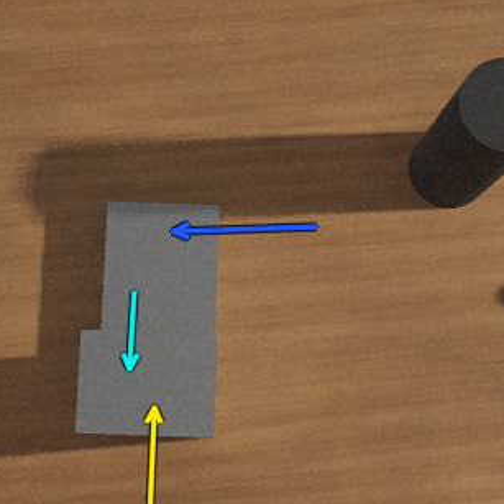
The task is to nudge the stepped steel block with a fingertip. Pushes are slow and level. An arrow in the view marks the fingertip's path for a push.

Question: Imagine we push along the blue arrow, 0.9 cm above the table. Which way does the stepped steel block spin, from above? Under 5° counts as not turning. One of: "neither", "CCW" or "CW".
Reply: CCW
